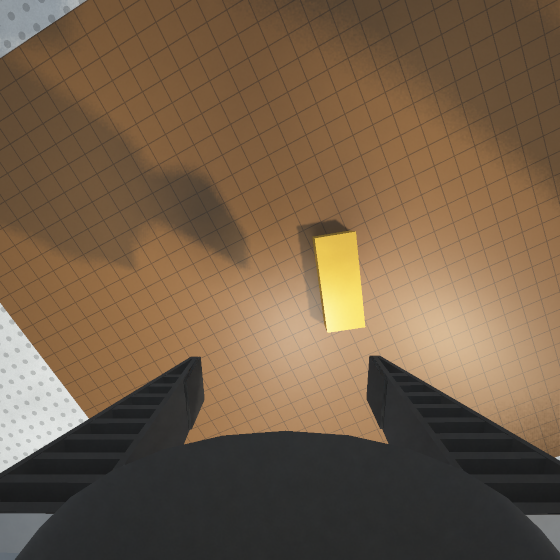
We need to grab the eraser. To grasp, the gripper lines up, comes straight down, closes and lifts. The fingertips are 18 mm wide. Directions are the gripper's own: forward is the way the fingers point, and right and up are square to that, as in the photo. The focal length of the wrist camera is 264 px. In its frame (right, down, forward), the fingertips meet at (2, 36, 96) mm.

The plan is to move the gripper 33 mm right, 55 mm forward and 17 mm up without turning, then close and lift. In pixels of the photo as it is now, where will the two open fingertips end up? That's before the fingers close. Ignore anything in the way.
(289, 291) and (398, 290)

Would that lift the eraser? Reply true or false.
false

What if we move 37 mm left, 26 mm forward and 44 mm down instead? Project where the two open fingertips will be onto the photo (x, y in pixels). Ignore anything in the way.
(151, 426) and (270, 426)

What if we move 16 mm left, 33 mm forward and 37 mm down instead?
(196, 403) and (311, 402)
